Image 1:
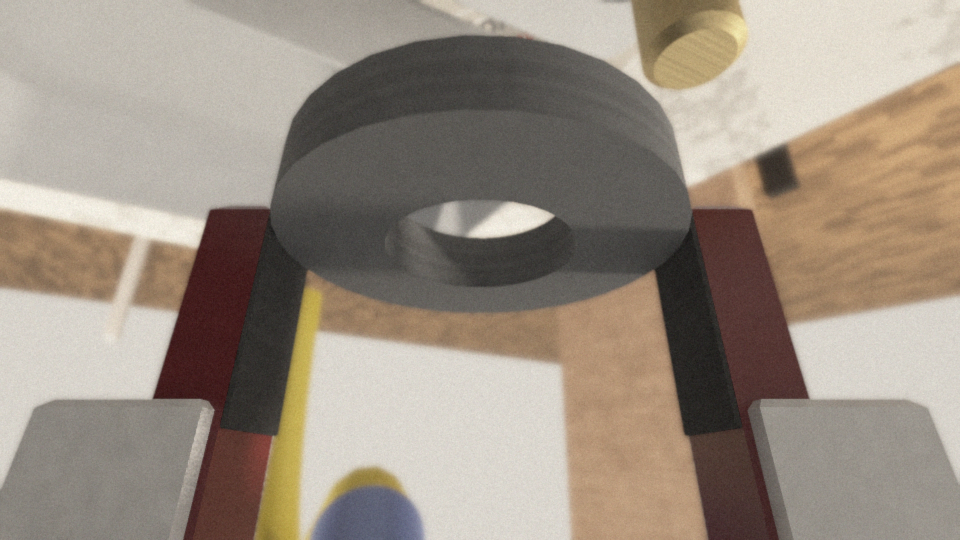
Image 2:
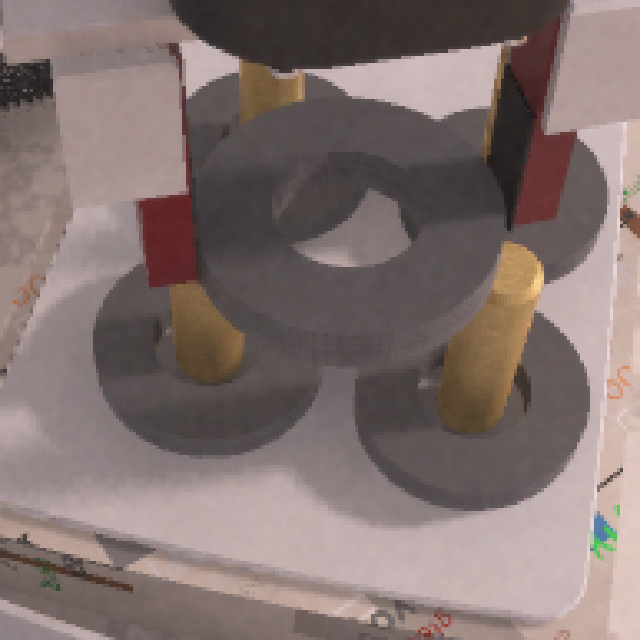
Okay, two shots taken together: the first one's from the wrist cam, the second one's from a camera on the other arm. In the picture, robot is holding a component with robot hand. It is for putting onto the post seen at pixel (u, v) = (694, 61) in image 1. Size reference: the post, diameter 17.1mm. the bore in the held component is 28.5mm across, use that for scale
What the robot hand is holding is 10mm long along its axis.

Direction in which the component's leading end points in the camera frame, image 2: [-0.04, 0.77, 0.64]
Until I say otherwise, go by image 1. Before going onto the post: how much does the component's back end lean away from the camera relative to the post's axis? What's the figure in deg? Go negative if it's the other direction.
-2.8
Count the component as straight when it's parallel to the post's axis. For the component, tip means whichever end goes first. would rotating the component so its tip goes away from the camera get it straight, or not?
no
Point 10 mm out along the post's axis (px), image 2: [512, 241]
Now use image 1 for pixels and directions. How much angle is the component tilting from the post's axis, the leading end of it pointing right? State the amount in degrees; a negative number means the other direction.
-1.4
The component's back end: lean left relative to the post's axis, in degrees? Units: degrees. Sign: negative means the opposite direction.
-1.4
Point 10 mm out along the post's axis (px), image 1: [704, 107]
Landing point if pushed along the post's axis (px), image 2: [340, 312]
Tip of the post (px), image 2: [505, 268]
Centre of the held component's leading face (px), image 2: [346, 241]
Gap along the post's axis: 25.4 mm
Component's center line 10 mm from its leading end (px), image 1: [481, 251]
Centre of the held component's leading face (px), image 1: [481, 195]
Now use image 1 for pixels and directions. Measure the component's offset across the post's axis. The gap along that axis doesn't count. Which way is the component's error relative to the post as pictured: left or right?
Left
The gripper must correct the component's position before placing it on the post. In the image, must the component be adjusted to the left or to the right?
To the right
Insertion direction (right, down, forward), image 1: [0.01, -0.93, 0.37]
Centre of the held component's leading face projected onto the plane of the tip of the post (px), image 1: [482, 73]
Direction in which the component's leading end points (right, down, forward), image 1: [0.00, -0.91, 0.42]
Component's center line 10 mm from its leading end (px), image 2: [348, 207]
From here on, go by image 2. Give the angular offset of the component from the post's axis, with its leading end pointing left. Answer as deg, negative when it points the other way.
-0.8
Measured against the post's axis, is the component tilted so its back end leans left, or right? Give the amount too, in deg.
0.8 degrees left
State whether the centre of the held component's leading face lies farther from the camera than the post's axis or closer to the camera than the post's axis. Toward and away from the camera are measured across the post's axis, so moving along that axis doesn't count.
Closer
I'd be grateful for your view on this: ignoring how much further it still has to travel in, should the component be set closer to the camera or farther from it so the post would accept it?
farther
